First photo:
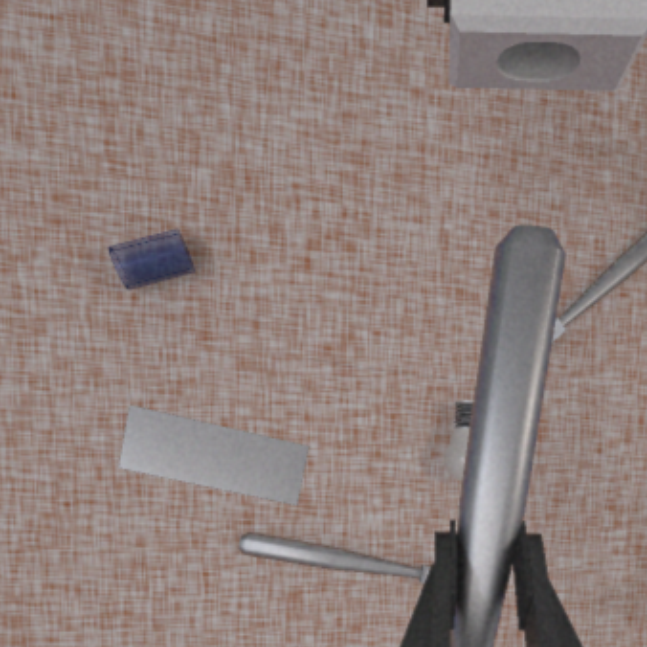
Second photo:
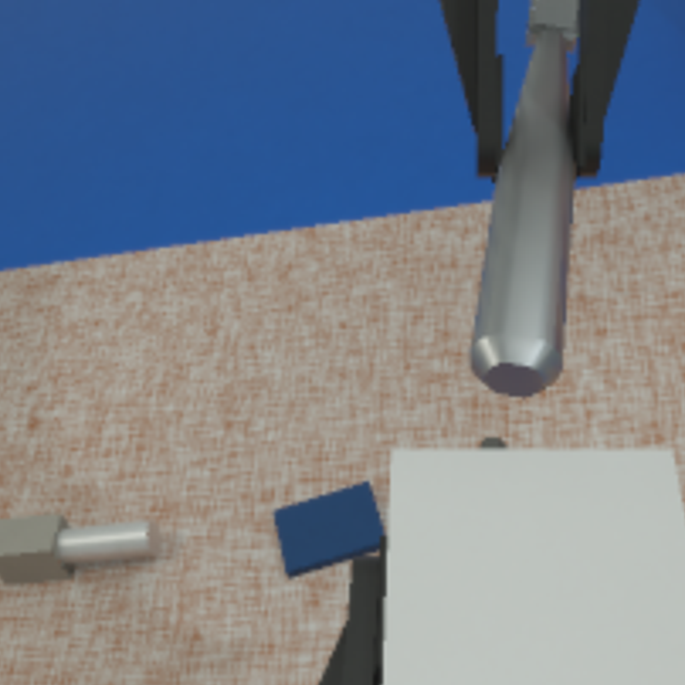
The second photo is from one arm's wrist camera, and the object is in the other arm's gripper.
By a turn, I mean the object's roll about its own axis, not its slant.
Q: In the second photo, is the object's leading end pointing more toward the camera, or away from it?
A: toward
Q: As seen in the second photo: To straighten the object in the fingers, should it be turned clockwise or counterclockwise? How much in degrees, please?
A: 6° counterclockwise
